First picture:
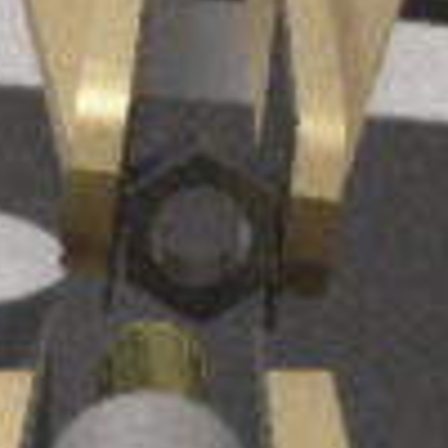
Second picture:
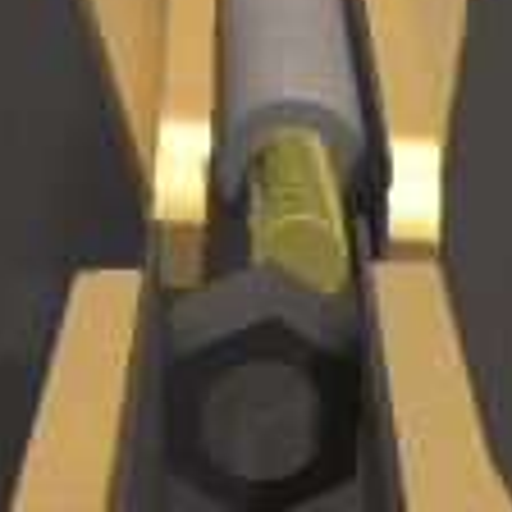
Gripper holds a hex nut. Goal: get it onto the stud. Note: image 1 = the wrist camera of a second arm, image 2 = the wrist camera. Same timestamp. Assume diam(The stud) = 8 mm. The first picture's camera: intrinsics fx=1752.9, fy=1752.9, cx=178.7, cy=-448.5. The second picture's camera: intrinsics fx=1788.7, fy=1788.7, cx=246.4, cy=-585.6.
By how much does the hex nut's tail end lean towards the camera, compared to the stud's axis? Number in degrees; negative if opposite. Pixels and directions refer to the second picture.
-4

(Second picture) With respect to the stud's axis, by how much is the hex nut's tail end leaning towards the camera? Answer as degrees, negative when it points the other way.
-4

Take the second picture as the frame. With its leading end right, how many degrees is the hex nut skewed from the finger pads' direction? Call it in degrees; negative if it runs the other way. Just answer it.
-1

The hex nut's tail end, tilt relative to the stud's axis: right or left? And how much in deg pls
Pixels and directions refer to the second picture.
1 degree left

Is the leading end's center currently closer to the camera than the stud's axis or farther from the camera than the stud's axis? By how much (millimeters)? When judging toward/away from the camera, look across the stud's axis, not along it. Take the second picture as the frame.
3.2 mm closer

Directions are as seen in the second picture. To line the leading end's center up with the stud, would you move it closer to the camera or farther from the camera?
farther

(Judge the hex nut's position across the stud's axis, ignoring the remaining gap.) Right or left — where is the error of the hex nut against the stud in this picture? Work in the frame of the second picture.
Left
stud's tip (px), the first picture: (152, 372)
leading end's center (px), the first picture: (199, 237)
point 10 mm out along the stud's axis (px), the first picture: (154, 313)
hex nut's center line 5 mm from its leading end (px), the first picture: (198, 218)
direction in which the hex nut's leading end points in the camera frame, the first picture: [0.00, -0.07, -1.00]
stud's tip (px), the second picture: (299, 264)
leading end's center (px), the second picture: (261, 356)
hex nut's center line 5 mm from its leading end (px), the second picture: (262, 402)
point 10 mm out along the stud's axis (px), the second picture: (305, 332)
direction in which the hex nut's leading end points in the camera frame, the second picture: [-0.01, -0.10, 1.00]
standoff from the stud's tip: 18.5 mm
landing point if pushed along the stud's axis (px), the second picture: (256, 227)
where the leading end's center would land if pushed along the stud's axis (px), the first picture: (202, 335)
